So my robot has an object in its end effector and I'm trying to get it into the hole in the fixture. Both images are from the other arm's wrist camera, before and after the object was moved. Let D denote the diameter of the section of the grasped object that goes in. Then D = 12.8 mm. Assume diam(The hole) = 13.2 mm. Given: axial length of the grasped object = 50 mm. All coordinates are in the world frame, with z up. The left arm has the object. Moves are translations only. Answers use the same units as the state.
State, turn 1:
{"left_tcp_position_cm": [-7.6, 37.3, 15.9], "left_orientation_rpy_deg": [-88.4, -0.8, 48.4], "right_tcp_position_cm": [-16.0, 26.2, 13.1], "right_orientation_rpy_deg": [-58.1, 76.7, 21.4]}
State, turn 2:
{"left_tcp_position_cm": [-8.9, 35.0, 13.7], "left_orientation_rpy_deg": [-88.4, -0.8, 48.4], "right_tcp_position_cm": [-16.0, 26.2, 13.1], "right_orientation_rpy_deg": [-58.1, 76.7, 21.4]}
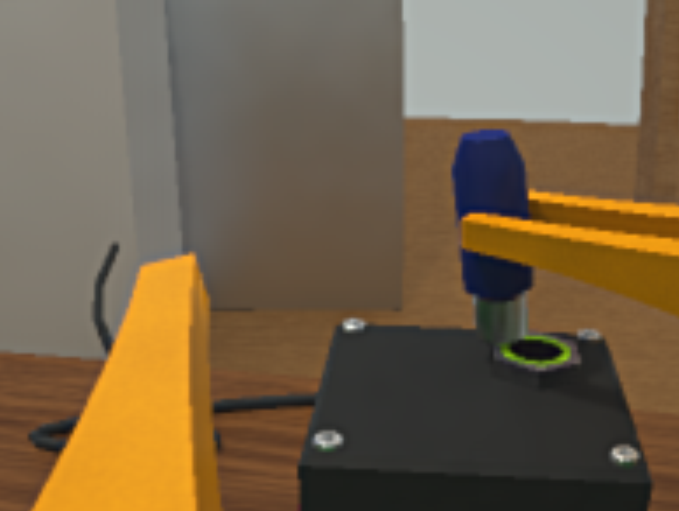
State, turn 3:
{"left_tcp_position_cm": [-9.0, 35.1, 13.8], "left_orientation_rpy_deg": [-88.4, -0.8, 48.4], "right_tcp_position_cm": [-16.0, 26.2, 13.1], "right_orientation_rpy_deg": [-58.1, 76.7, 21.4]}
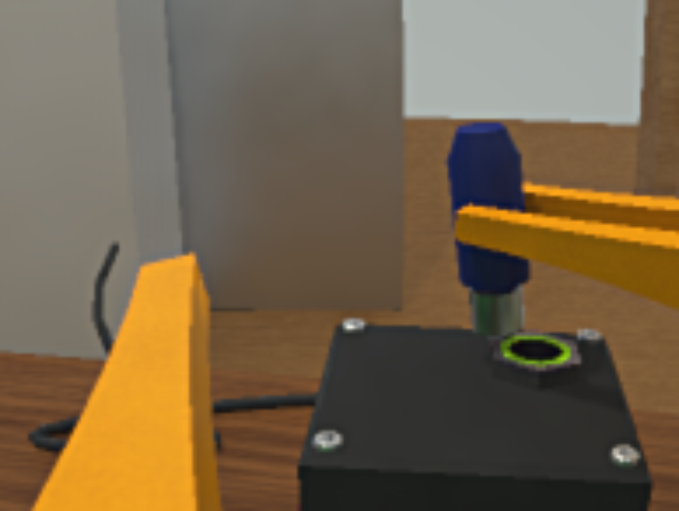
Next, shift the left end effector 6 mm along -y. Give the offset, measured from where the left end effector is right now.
[0.0, -0.6, 0.0]
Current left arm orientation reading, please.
[-88.4, -0.8, 48.4]
